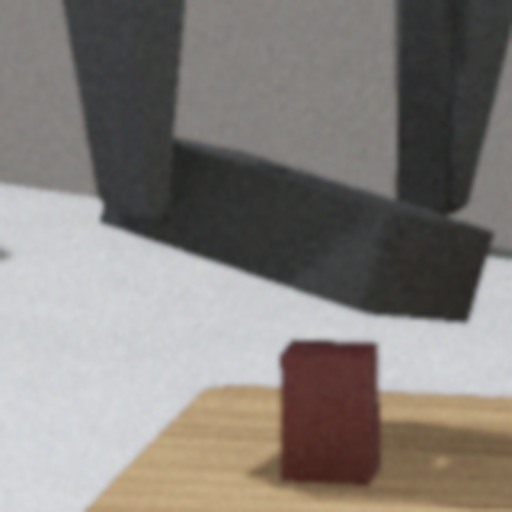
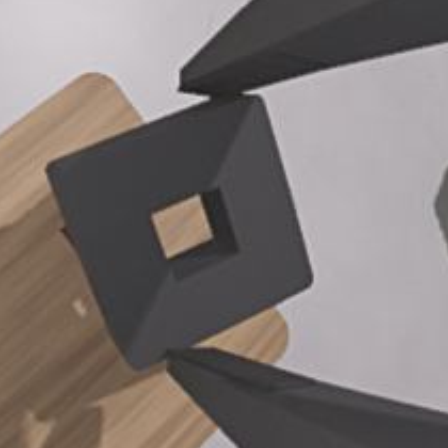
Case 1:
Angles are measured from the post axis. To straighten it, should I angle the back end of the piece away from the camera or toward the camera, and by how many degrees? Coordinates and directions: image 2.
Away from the camera, 10 degrees

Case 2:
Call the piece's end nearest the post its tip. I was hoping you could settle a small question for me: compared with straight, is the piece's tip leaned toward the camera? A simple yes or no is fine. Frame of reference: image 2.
No

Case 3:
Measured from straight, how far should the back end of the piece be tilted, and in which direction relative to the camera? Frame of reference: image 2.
10°, away from the camera

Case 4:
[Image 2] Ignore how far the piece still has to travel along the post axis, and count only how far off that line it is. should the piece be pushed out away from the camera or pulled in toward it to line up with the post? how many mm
pulled in toward the camera, 9 mm

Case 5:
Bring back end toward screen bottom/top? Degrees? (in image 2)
Toward screen top, 14°

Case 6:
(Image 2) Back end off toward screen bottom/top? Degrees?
Toward screen bottom, 14°

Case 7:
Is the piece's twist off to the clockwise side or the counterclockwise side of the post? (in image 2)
clockwise

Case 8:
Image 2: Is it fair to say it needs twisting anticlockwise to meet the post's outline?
Yes

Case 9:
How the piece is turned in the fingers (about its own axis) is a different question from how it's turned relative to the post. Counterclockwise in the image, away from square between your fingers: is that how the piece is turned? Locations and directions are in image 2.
Yes

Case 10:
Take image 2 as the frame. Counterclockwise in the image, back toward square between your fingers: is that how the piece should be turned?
No

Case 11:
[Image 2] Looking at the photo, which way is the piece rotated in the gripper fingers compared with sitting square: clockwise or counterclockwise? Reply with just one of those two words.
counterclockwise
